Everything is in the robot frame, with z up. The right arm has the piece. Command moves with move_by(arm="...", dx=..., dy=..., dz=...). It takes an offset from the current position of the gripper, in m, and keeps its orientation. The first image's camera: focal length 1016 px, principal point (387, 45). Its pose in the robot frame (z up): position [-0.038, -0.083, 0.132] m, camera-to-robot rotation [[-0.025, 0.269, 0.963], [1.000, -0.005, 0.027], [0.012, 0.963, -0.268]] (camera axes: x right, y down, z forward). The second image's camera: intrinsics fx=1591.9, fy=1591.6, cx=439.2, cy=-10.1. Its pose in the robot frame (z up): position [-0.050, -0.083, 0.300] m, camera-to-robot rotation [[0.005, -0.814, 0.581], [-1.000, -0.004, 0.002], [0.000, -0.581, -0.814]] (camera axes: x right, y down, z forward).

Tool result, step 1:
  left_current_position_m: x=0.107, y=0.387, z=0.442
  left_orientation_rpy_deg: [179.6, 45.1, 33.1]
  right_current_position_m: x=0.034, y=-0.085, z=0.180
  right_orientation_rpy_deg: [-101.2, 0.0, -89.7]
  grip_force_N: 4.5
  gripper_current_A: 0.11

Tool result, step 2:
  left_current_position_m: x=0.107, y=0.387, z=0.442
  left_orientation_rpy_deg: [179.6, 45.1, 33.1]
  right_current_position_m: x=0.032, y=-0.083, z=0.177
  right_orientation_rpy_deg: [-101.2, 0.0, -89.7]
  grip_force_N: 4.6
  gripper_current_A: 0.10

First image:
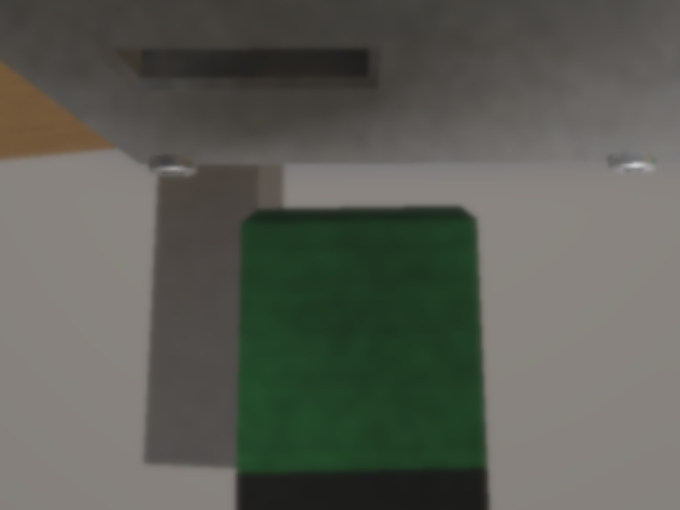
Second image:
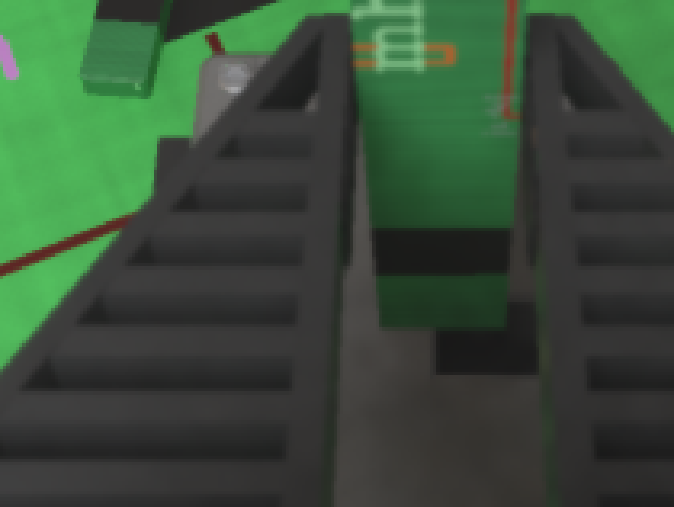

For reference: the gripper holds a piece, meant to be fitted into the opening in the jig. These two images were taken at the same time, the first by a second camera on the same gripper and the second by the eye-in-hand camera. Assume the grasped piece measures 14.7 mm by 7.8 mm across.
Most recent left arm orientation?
[179.6, 45.1, 33.1]
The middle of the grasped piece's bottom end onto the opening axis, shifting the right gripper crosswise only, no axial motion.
move_by(arm="right", dx=0.000, dy=-0.008, dz=0.000)
